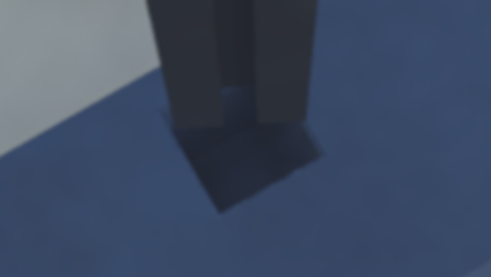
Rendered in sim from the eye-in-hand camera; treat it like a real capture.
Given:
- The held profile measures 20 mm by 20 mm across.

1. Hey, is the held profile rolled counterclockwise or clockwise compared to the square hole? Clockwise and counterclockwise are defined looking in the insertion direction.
Clockwise
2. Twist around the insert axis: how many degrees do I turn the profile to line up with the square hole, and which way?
27°, counterclockwise
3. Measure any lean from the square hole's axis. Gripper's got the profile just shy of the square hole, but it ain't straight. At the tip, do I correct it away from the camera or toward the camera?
Toward
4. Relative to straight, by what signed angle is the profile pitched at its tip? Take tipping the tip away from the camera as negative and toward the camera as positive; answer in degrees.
-5°
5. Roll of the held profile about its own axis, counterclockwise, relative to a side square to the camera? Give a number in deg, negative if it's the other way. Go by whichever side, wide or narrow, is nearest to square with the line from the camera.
-1
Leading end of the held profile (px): (236, 56)
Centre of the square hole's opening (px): (240, 133)
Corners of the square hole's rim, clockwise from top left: (160, 111), (262, 54), (321, 154), (218, 212)
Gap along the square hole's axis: 20.3 mm
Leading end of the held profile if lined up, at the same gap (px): (236, 56)
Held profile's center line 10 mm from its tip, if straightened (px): (234, 8)
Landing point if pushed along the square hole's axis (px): (240, 133)
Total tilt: 5 degrees
